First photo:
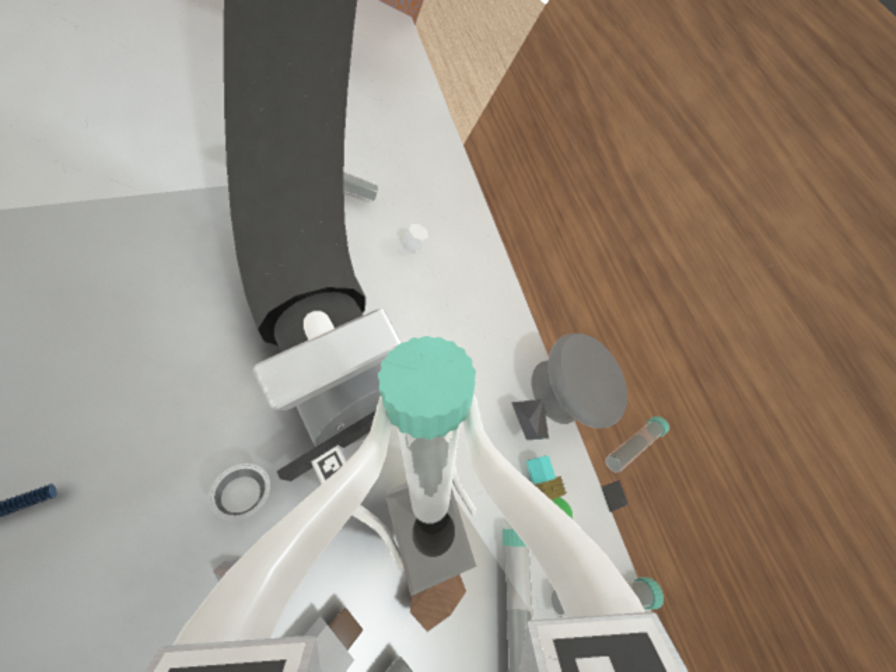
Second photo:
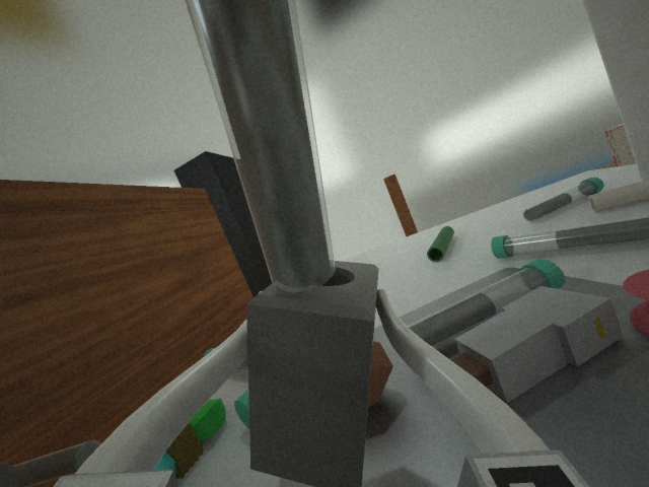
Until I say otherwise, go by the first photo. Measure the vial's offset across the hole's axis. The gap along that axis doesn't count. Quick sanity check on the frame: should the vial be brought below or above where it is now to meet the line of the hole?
Below
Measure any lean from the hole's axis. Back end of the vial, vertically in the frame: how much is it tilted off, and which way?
20.4°, up
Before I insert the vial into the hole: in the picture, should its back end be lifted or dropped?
Dropped
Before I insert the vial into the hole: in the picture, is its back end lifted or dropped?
Lifted
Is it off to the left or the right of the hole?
left
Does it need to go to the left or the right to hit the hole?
right
